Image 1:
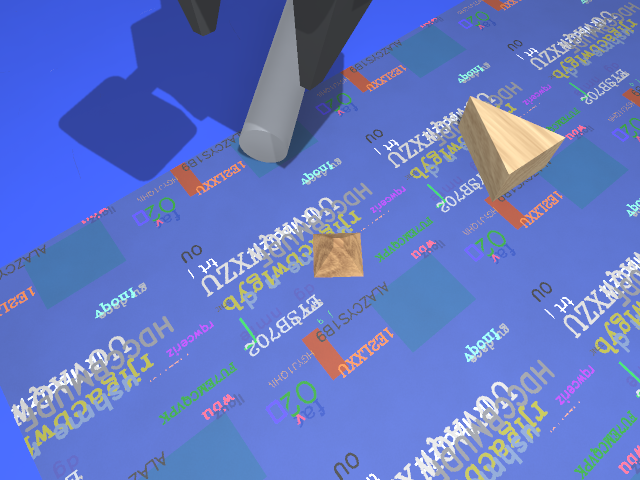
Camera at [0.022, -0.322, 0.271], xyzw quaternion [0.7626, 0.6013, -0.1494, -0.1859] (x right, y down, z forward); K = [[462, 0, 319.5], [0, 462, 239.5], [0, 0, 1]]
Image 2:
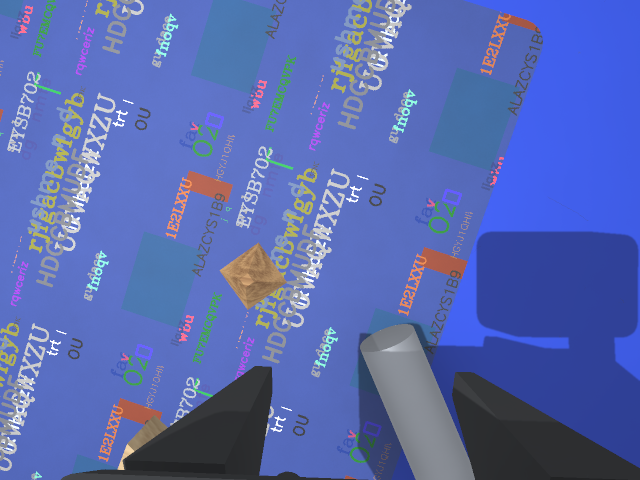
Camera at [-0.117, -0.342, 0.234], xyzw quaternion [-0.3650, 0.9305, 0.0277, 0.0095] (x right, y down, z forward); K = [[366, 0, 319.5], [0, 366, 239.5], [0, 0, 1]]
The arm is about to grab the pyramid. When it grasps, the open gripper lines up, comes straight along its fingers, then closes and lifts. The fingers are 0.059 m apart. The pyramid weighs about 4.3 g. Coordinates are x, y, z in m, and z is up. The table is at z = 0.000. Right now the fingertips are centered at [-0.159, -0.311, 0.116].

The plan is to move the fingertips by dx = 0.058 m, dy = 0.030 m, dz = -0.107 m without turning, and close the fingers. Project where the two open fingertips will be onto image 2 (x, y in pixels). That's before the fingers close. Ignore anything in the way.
[200, 277] and [294, 279]

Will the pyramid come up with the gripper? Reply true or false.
false

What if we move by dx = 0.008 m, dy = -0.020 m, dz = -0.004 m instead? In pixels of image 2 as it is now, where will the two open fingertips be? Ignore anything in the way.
[297, 314] and [474, 318]

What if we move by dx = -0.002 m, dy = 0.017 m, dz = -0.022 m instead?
[256, 389] and [408, 394]

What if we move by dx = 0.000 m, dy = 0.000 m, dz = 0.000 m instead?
[271, 377] and [453, 383]

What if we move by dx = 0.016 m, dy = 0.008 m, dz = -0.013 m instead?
[231, 349] and [392, 353]

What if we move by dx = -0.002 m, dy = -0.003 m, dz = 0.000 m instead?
[282, 374] and [463, 380]

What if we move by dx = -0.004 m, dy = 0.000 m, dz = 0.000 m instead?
[281, 386] and [463, 392]

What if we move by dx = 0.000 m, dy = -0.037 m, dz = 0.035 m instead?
[355, 327] and [621, 333]

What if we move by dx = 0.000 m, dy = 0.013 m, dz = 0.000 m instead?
[246, 405] and [426, 411]
